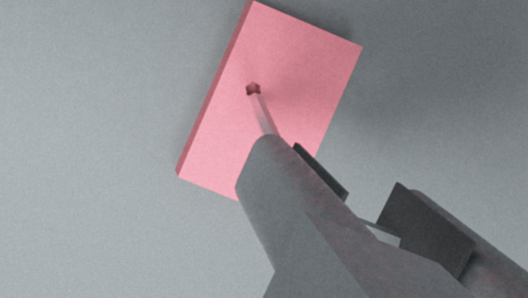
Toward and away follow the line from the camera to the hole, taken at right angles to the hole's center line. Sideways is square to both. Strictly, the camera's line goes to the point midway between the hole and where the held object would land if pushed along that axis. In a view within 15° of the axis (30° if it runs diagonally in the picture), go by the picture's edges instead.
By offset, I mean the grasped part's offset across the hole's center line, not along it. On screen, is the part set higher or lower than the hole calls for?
lower

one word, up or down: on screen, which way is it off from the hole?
down

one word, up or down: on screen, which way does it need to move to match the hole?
up

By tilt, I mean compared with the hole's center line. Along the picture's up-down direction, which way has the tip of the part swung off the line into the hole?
Upward
